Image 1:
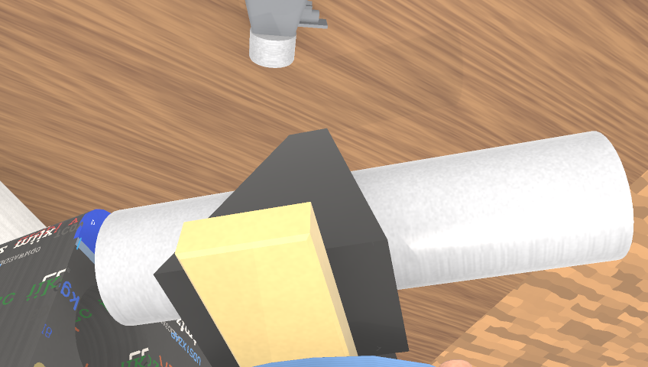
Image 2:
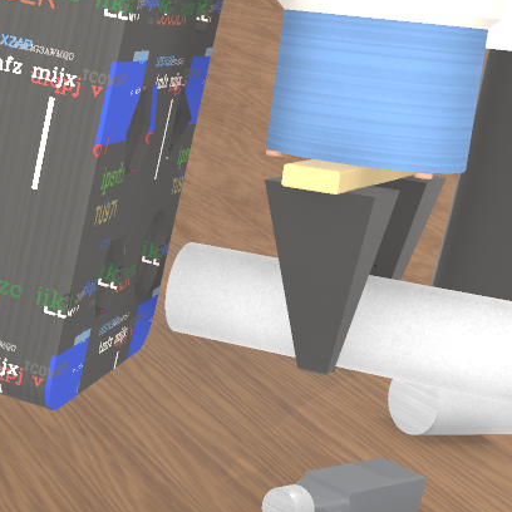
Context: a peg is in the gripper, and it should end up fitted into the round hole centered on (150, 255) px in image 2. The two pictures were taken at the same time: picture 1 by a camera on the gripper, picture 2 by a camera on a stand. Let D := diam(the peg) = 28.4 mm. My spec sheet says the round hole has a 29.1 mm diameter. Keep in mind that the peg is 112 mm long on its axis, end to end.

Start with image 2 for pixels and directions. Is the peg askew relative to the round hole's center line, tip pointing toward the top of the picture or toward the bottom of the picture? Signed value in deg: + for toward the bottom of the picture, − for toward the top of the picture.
4
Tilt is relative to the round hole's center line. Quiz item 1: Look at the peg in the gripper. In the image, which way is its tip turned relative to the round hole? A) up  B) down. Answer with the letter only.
B
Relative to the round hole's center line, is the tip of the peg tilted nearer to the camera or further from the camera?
further
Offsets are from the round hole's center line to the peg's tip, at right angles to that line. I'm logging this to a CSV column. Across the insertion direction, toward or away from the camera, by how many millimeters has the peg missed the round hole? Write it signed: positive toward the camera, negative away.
-14.1
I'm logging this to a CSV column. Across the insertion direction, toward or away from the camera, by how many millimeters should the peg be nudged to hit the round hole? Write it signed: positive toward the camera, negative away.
14.1
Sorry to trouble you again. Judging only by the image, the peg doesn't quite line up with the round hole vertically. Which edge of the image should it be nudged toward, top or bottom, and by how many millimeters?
Top, 6.8 mm
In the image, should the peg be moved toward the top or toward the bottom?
Top
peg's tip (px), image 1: [127, 266]
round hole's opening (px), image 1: [115, 338]
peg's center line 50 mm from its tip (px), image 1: [326, 236]
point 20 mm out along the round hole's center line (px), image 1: [186, 314]
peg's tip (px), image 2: [184, 286]
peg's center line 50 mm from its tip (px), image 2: [339, 318]
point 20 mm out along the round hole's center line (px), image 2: [213, 271]
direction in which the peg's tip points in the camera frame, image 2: [-0.86, -0.18, 0.47]
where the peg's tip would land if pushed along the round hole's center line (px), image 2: [155, 279]
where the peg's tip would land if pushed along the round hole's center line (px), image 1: [94, 278]
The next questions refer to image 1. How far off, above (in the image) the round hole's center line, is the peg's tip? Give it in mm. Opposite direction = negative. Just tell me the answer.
15.6
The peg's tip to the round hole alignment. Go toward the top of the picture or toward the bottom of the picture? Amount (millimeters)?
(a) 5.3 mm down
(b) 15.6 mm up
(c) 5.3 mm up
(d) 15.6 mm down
d
